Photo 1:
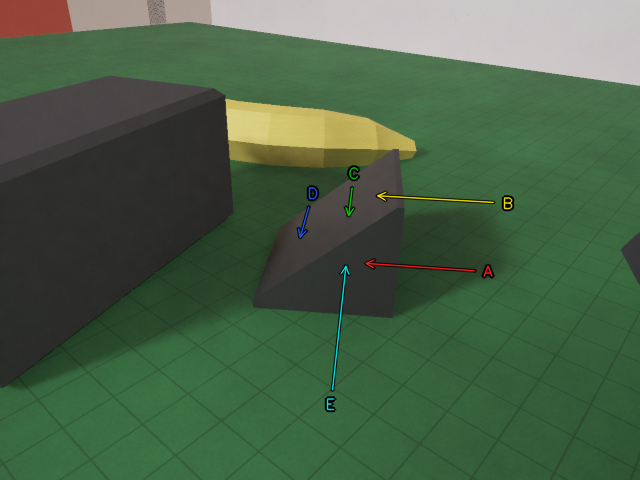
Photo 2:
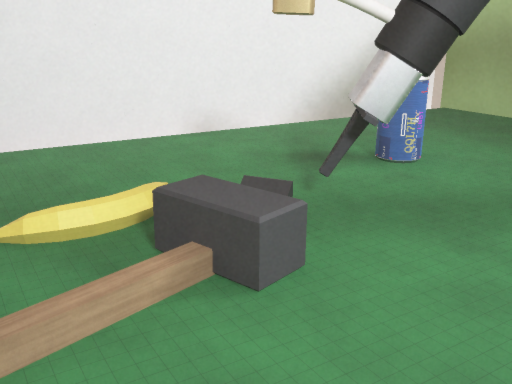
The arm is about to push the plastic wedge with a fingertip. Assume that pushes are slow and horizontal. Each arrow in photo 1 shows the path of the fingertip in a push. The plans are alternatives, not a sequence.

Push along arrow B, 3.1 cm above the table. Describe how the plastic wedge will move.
It slides along with almost no turn.

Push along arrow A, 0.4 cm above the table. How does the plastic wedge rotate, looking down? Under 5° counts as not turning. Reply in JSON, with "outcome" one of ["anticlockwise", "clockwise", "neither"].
{"outcome": "neither"}
